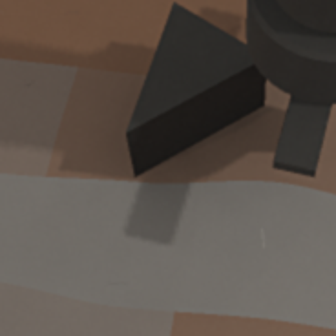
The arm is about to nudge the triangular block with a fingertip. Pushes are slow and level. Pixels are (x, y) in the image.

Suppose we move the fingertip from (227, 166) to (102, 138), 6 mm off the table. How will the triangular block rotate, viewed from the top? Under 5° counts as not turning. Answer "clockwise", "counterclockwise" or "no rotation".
clockwise
